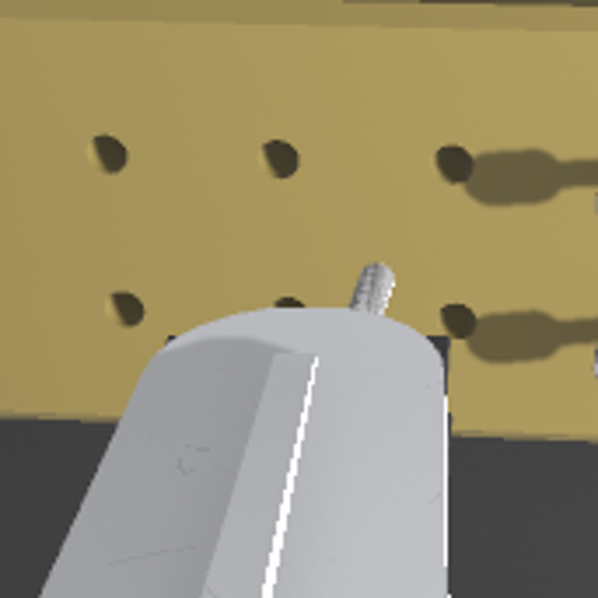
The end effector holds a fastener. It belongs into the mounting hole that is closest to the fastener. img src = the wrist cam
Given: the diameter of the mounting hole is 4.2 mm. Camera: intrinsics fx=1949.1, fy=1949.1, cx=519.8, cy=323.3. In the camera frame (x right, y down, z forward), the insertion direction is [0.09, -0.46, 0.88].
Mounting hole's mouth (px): (452, 164)
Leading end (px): (377, 277)
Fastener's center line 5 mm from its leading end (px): (368, 303)
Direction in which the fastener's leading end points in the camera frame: [0.09, -0.45, 0.89]
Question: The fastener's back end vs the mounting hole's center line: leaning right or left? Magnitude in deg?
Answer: 0°
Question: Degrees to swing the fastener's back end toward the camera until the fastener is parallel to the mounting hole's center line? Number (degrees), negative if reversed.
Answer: -1
